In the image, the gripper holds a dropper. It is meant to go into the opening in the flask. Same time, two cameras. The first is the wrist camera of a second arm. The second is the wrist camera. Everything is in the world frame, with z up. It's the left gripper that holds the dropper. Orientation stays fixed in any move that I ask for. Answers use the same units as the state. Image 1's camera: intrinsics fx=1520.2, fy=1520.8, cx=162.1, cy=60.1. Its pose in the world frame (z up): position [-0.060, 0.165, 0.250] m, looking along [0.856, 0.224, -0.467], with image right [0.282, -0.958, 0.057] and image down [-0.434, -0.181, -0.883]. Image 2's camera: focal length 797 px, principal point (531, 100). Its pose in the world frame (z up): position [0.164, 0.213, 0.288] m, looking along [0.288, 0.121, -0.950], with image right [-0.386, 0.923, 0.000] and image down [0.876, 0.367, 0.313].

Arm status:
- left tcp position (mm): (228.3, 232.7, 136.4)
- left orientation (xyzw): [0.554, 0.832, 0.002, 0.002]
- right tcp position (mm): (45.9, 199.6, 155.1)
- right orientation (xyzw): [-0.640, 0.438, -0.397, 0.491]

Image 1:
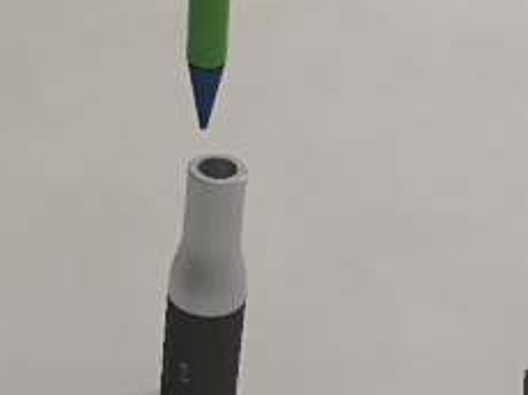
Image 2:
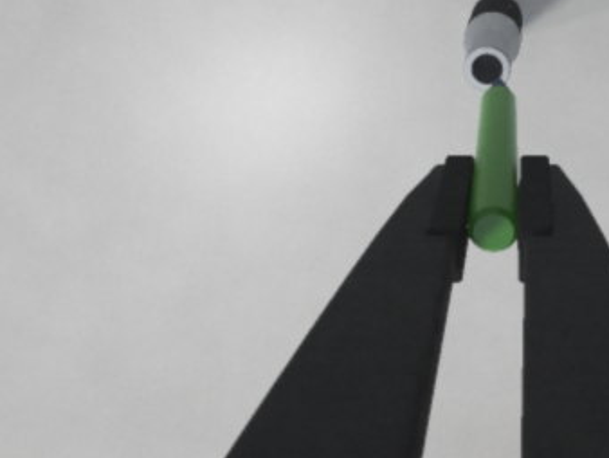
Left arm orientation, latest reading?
[0.554, 0.832, 0.002, 0.002]
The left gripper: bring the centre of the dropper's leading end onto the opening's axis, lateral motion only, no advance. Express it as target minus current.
(1.1, -3.8, 0.0)
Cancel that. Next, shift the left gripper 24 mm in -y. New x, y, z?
(228.3, 208.7, 136.4)
